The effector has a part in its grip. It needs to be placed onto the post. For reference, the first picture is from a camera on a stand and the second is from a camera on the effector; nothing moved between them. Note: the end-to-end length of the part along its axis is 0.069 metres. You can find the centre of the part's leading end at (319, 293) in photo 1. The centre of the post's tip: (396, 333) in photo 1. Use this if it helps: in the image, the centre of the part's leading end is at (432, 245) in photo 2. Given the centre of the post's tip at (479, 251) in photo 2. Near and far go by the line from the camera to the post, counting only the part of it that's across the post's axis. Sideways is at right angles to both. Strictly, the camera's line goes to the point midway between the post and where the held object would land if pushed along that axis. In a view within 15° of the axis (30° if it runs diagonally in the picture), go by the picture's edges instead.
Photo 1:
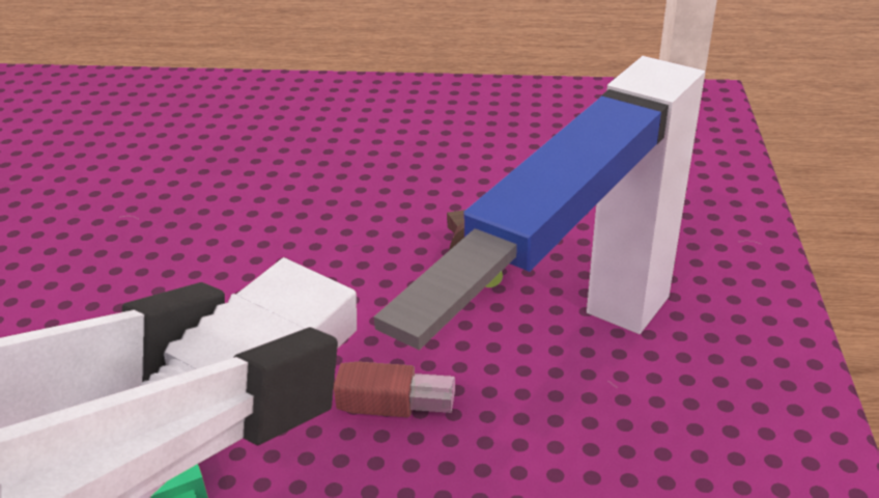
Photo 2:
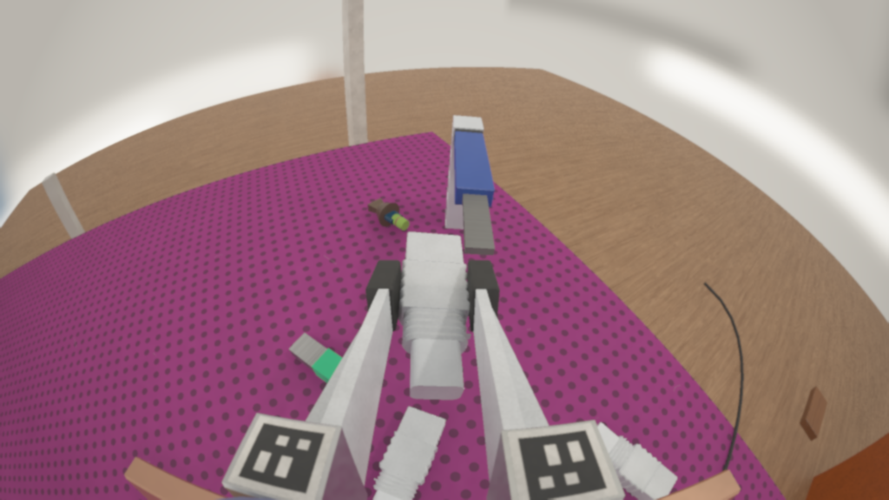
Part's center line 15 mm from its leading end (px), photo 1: (280, 327)
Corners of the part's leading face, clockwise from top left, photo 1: (282, 256), (356, 290), (357, 331), (285, 296)
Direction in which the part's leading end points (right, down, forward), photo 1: [0.53, -0.50, 0.69]
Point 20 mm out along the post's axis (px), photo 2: (482, 283)
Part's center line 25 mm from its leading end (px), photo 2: (433, 287)
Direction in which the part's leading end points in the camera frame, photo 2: [-0.04, -0.67, 0.74]
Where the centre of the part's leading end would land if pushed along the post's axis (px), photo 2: (432, 241)
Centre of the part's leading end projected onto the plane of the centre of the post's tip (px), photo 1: (327, 288)

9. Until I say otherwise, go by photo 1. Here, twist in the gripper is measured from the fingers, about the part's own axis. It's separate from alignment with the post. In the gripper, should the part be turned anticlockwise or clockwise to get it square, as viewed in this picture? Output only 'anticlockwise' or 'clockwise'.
anticlockwise

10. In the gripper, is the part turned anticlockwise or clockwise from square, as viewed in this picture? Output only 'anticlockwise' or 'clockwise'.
clockwise

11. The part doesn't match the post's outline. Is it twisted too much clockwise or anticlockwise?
clockwise

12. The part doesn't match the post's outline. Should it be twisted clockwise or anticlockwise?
anticlockwise

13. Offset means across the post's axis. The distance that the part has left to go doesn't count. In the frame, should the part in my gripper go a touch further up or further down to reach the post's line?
down

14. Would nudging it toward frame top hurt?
Yes

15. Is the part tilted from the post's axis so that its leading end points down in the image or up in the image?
Up

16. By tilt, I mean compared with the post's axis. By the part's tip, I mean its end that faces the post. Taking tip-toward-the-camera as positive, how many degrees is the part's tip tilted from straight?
-3 degrees

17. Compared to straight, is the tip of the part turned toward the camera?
No

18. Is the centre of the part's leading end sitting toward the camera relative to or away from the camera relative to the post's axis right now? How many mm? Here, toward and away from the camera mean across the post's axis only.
10 mm away
